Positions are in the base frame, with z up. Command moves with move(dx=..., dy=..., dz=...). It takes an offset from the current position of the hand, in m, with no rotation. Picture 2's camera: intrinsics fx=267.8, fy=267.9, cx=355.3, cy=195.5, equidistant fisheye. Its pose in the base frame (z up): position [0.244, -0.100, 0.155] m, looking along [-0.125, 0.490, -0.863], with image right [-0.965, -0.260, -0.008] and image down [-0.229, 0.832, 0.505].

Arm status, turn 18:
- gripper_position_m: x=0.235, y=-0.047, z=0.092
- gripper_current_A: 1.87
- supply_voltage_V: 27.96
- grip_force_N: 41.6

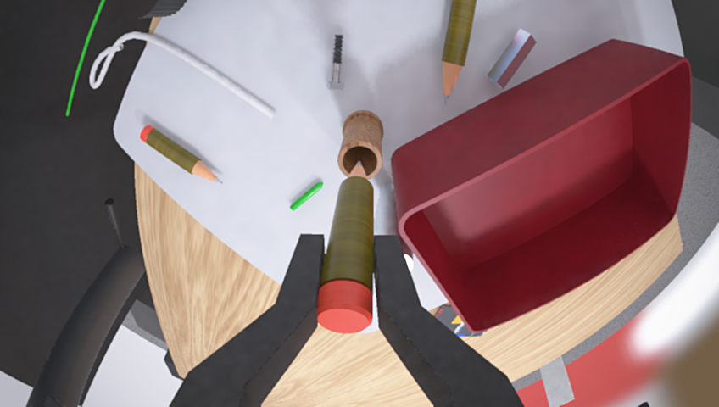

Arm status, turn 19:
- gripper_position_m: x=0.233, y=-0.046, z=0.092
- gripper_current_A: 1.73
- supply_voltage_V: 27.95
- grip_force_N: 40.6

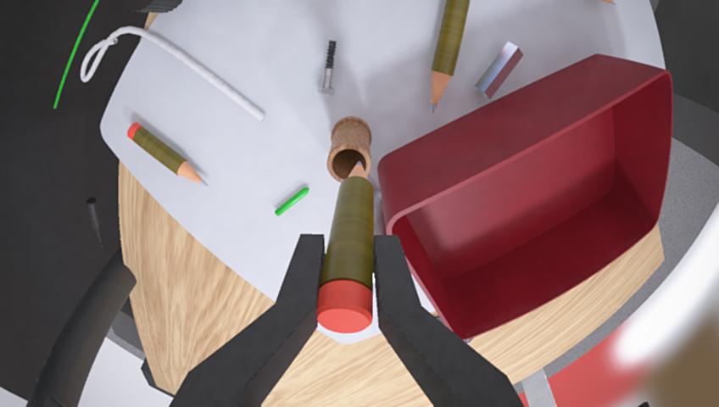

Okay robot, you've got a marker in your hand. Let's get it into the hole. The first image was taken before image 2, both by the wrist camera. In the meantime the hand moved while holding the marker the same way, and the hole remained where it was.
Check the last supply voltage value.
27.95 V

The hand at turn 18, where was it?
x=0.235, y=-0.047, z=0.092
